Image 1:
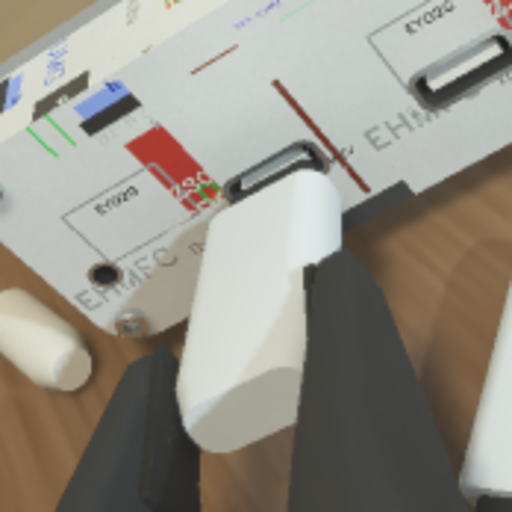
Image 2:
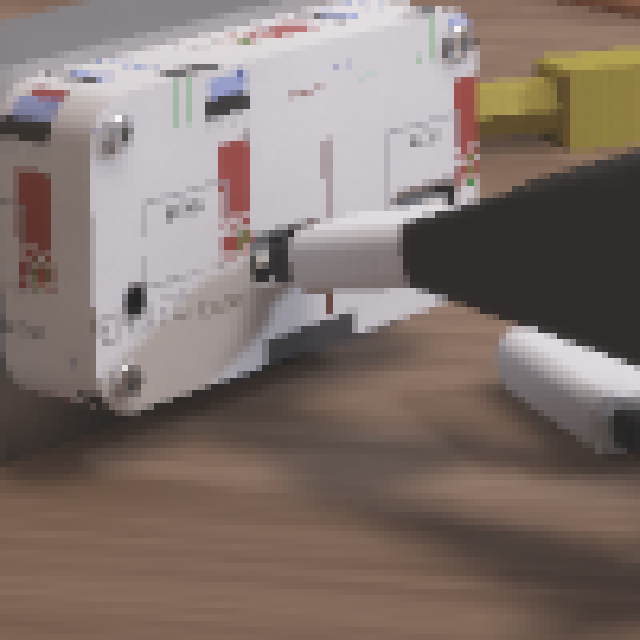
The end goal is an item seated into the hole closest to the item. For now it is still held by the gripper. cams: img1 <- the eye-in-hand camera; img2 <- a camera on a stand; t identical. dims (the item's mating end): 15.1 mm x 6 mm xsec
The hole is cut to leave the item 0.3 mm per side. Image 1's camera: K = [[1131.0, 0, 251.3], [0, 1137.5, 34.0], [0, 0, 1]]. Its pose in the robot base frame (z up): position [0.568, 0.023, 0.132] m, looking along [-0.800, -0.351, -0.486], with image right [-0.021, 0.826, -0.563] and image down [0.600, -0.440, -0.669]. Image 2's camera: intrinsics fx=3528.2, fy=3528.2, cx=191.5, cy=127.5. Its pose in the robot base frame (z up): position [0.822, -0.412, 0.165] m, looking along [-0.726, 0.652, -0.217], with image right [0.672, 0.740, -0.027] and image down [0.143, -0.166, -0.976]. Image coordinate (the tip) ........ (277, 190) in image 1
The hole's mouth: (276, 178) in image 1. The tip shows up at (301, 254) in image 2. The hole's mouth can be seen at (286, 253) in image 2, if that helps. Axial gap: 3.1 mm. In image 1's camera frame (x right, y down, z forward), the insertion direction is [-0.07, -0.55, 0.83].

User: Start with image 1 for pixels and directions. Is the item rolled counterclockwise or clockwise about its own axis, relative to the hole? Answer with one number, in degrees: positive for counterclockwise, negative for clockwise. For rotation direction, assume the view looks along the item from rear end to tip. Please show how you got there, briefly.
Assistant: Across its tip, its midline runs from (238, 211) to (317, 168)
Matched to the hole, that would run from (238, 211) to (317, 168)
So it's rolled about 0°
So: 0
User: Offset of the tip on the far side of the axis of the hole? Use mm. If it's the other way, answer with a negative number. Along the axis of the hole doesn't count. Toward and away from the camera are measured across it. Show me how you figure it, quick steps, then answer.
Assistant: Image 1: tip at (277, 190), hole at (276, 178)
Image 2: tip at (301, 254), hole at (286, 253)
Let g be the gap along the axis, d the offset away from image 1's camera, and s the offset to the right in image 1
s ≈ -0.1 mm
In image 1 it looks 1.9 mm out along the axis: 0.66 g + 0.76 d = 1.9
In image 2 it looks 2.4 mm out along the axis: 0.78 g - 0.1 d + 0.62 s = 2.4
Solving: g = 3.1 mm, d = -0.2 mm
So: -0.2
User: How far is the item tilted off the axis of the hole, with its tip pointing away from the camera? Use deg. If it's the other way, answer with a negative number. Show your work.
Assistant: If it were straight, the item would be seen about 42° from end-on
It's seen about 33° from end-on
Its rear end leans 42 - 33 = 9° toward the camera, so its tip points away from the camera
So: +9
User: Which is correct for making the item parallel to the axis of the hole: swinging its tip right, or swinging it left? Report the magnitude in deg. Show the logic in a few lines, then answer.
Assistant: Tip at (277, 190)
30 mm back along its center line: (263, 311)
If it were straight, that would be at (295, 337)
The difference has a component of 28.8 px left
At about 7.4 px/mm, that's 28.8 / 7.4 = 3.9 mm
Its rear end leans asin(3.9 / 30) = 7° that way, so its tip points right
So: 7° left
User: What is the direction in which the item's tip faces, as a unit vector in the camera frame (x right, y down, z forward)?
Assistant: [0.08, -0.42, 0.91]
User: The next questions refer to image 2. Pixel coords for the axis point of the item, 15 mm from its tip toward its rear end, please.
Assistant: (373, 250)
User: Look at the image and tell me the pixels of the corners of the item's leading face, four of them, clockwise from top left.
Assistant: (265, 245), (330, 226), (337, 263), (272, 284)
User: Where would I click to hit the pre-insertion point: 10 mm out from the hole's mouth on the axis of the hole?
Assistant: (335, 262)
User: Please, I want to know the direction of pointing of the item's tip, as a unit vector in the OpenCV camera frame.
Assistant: [-0.70, 0.08, 0.71]
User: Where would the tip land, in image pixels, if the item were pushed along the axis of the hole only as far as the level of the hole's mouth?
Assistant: (286, 251)
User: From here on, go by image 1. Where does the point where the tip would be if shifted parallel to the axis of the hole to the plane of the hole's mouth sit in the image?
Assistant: (275, 177)
